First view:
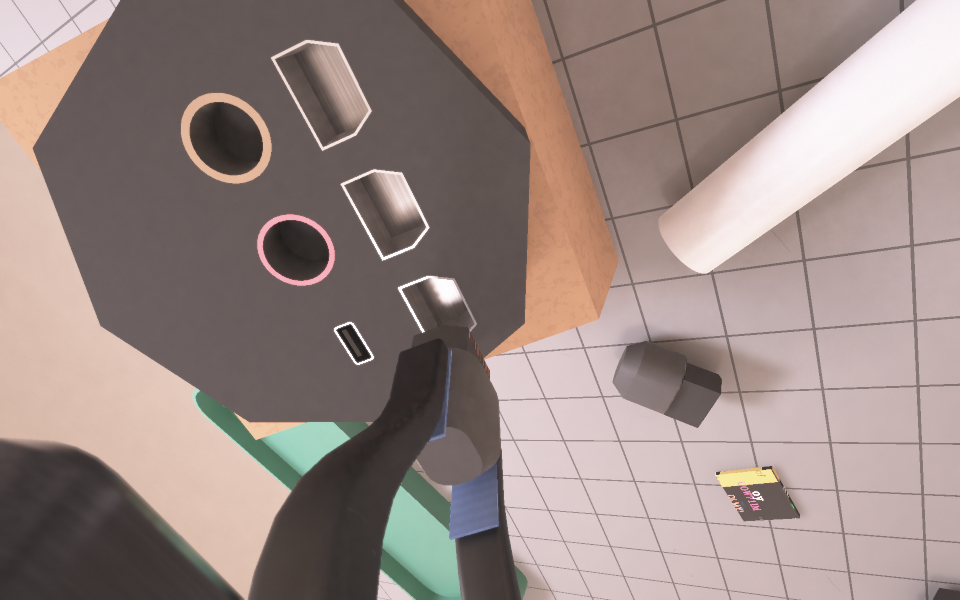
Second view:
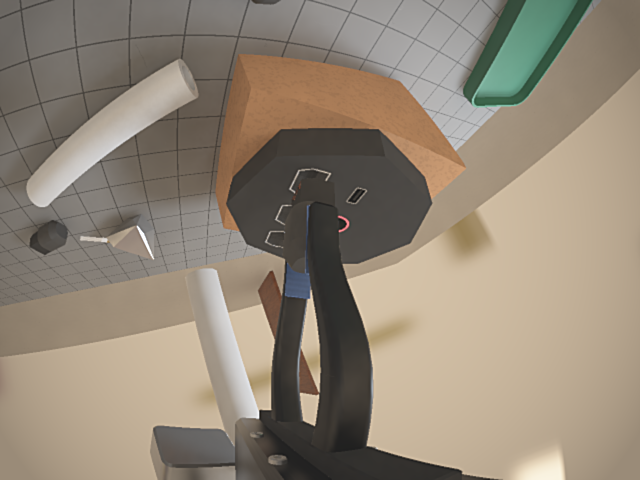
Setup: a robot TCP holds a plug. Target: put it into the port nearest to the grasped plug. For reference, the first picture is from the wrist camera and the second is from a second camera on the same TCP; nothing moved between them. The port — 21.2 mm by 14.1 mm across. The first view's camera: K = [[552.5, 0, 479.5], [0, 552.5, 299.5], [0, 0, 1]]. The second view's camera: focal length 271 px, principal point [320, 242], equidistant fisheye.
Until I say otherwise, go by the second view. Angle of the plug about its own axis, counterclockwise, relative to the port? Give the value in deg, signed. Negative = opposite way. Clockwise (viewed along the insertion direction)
0

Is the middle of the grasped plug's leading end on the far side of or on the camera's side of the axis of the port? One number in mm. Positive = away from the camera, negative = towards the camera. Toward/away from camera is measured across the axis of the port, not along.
-8.1

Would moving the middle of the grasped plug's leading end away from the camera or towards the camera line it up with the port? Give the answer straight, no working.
Away

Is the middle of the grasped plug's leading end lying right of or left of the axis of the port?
Right

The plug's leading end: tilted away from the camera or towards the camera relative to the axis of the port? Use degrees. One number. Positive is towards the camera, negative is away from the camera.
-1

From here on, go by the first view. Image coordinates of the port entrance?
[440, 311]

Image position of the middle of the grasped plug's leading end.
[454, 357]

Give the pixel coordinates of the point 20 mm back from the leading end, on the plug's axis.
[451, 406]

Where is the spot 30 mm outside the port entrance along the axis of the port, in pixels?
[432, 374]

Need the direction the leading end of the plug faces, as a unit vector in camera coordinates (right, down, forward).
[0.00, -0.47, 0.88]

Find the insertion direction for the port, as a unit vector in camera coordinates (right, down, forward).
[0.00, -0.47, 0.88]

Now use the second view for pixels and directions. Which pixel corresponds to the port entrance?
[308, 183]

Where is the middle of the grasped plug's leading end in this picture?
[310, 192]

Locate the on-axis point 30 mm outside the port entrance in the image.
[306, 234]

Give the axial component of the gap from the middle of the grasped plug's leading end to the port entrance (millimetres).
12.5

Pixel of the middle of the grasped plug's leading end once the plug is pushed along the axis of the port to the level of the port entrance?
[311, 172]

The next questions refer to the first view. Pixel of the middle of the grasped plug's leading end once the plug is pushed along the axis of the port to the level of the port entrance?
[456, 332]
